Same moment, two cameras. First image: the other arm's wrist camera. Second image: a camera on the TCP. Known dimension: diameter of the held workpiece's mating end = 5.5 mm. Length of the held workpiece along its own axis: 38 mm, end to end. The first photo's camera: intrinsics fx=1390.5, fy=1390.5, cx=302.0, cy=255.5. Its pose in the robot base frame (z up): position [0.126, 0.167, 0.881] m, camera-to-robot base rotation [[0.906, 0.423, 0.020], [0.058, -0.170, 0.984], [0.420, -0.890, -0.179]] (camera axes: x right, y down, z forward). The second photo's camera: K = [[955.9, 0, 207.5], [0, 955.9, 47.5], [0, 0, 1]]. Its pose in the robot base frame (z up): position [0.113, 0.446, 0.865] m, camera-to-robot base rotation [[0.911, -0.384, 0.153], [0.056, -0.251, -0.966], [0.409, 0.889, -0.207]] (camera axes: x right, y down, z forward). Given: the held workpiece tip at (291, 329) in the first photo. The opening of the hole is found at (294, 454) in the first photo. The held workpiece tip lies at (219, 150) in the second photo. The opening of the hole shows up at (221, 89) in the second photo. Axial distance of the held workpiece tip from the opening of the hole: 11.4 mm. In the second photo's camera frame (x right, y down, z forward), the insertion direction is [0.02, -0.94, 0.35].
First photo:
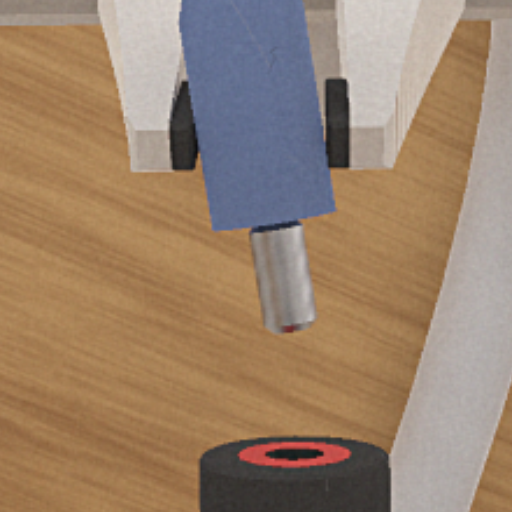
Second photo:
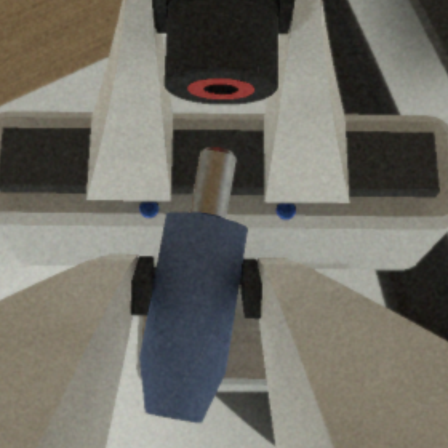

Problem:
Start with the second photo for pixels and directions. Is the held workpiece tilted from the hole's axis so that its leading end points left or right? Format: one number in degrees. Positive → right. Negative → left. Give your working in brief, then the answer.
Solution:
Leading end at (219, 150)
30 mm back along its center line: (184, 354)
If it were straight, that would be at (214, 357)
The difference has a component of 30.8 px left
At about 7.08 px/mm, that's 30.8 / 7.08 = 4.4 mm
Its rear end leans asin(4.4 / 30) = 8° that way, so its leading end points right
So: 8

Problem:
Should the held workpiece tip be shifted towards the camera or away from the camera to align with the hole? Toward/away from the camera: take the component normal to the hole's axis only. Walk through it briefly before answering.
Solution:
The second photo: leading end at (219, 150), hole at (221, 89)
The first photo: leading end at (291, 329), hole at (294, 454)
Let g be the gap along the axis, d the offset away from the second photo's camera, and s the offset to the right in the second photo
s ≈ -0.1 mm
In the second photo it looks 9.3 mm out along the axis: 0.95 g + 0.31 d = 9.3
In the first photo it looks 12.2 mm out along the axis: 0.98 g - 0.21 d = 12.2
Solving: g = 11.4 mm, d = -4.9 mm
So: away
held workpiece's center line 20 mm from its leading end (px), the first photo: (259, 130)
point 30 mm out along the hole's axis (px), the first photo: (290, 141)
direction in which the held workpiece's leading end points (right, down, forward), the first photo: [0.16, 0.98, 0.08]
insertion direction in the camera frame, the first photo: [0.01, 1.00, 0.07]
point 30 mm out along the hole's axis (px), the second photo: (217, 279)
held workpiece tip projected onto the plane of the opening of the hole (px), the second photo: (220, 79)
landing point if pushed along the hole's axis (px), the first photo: (293, 443)
